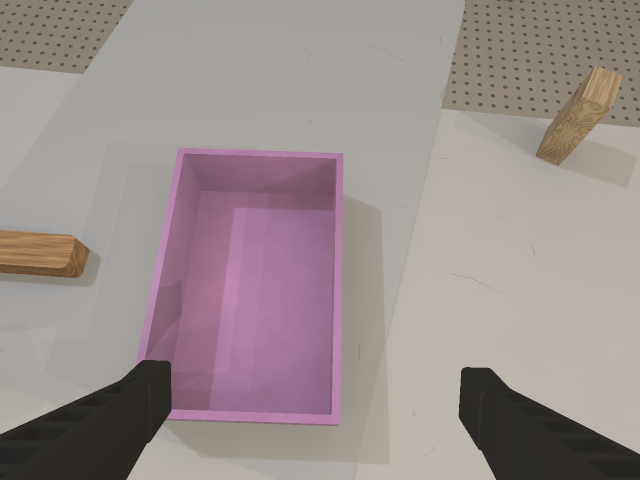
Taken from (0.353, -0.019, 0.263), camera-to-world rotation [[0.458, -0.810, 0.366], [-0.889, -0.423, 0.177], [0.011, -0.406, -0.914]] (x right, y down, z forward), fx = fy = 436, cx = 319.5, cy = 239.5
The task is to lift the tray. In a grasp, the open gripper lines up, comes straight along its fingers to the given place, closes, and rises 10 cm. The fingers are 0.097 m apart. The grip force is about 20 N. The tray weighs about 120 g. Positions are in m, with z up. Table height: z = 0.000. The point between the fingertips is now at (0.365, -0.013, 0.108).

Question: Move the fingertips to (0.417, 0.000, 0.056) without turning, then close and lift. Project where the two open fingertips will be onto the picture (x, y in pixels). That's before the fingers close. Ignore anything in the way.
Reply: (243, 286) and (439, 291)

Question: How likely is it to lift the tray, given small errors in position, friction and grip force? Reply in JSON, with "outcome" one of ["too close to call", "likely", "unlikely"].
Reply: {"outcome": "unlikely"}

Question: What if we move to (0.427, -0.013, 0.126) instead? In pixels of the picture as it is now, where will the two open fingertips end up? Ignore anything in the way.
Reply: (258, 218) and (534, 225)

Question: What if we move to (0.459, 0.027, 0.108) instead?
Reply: (221, 140) and (446, 145)

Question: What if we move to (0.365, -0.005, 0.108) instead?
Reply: (151, 375) and (436, 381)

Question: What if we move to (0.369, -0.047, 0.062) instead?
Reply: (274, 428) and (504, 433)
